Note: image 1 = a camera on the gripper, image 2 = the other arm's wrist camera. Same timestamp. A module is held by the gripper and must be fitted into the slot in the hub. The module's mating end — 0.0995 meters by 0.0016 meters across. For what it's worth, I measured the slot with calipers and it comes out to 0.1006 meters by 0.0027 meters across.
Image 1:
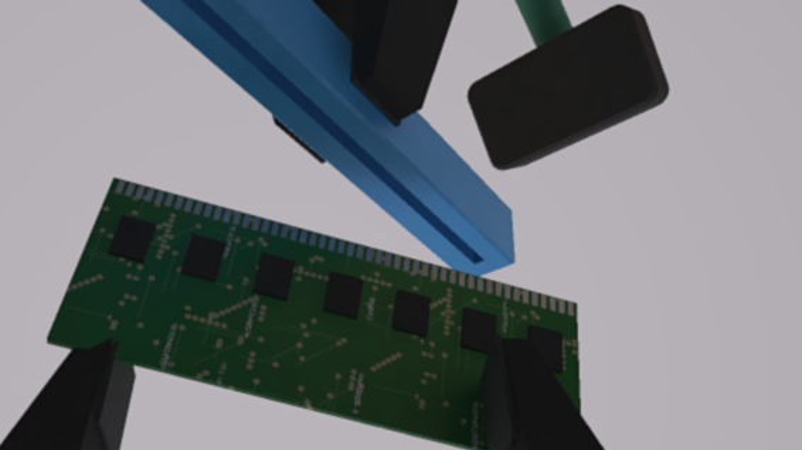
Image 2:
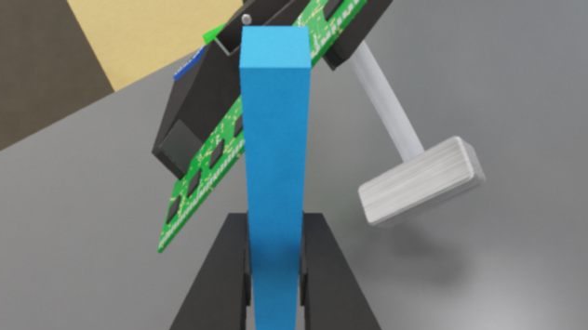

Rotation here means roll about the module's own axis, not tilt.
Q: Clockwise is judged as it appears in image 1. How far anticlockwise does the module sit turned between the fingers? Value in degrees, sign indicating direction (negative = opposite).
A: -12

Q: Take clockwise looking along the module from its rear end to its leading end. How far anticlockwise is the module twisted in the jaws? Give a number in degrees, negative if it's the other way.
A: -12
